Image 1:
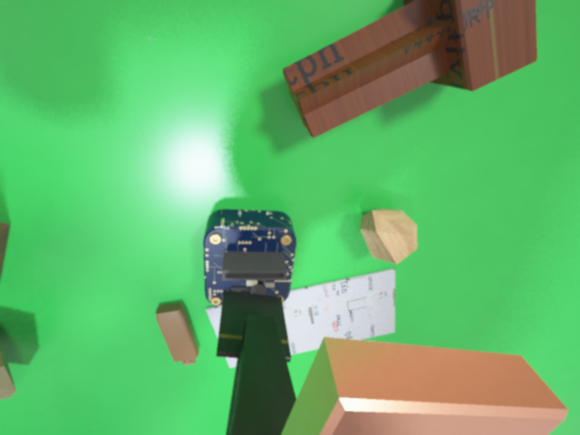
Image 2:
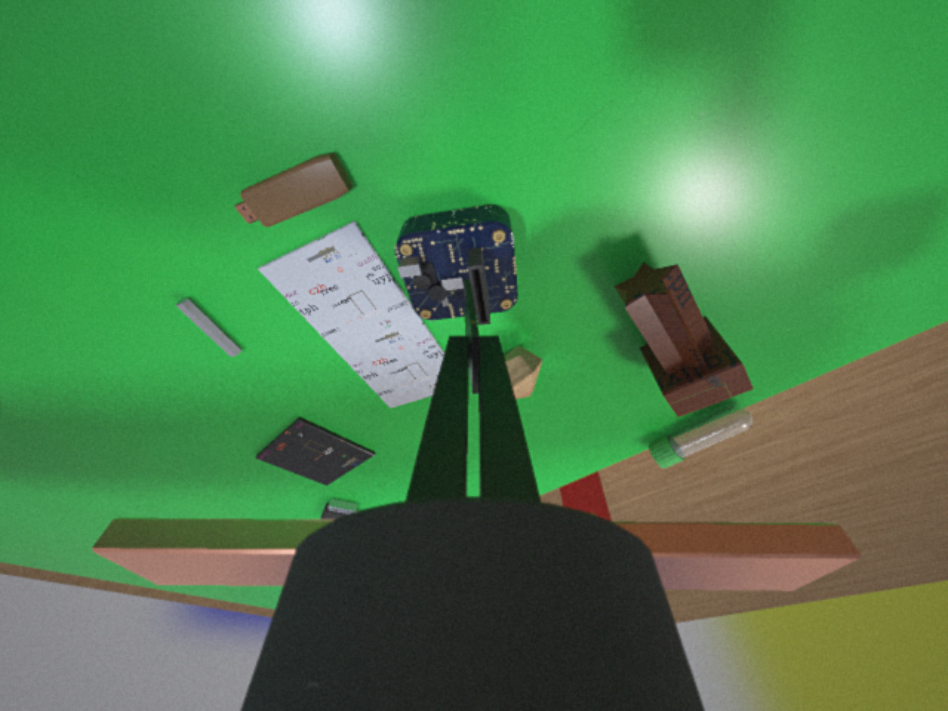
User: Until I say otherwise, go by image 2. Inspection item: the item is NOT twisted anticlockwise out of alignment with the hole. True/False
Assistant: True

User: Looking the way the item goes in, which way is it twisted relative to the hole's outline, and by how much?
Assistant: Clockwise, 9°

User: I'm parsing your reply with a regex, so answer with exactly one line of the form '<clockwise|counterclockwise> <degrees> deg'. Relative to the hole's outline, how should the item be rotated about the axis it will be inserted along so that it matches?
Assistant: counterclockwise 9 deg

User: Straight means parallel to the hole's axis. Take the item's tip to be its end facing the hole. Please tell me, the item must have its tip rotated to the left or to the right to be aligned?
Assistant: To the right.

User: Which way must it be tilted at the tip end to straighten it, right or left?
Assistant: right

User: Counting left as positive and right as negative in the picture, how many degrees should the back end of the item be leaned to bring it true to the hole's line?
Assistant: 5°

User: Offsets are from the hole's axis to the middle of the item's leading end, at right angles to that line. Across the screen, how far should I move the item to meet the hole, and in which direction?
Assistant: 5 mm to the right

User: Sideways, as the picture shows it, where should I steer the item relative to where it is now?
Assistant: Further right

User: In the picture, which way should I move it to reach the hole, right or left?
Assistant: right
